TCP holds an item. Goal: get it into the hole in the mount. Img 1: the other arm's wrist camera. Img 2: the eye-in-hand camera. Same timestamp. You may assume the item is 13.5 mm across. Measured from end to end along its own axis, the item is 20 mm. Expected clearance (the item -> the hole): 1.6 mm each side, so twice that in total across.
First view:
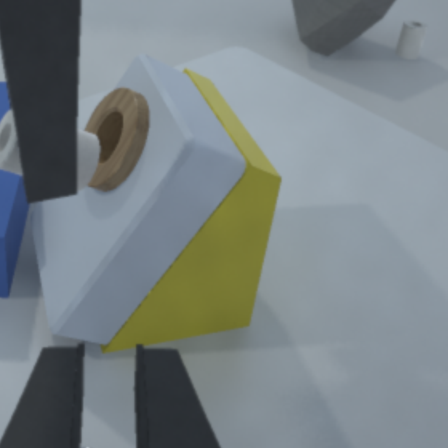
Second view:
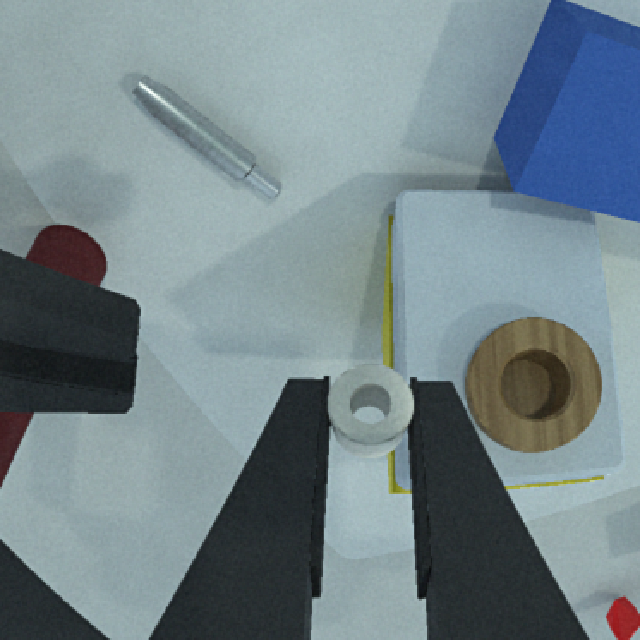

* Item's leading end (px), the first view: (83, 162)
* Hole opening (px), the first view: (105, 135)
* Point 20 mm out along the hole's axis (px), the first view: (48, 113)
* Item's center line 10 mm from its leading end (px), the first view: (45, 149)
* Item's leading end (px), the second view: (368, 423)
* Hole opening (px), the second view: (537, 382)
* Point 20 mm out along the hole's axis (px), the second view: (563, 363)
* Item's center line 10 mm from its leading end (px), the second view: (369, 414)
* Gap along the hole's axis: 23.2 mm
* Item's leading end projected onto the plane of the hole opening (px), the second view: (364, 436)
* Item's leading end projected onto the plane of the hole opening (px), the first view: (163, 191)
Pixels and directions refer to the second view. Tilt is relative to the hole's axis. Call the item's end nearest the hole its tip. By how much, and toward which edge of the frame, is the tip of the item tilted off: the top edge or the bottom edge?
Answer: 2° toward the bottom edge
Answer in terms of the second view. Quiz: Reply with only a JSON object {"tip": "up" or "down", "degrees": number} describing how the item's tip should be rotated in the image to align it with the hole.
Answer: {"tip": "up", "degrees": 2}
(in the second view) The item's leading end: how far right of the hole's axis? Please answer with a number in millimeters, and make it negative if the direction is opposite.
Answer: -39.1
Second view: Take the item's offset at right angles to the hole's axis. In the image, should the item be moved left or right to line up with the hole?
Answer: Right
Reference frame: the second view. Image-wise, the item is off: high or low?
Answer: Low
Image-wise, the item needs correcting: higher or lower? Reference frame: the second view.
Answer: Higher
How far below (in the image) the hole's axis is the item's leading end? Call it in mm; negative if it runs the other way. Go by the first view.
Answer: 8.3
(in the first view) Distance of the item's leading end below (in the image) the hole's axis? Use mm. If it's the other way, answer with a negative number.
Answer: 8.3
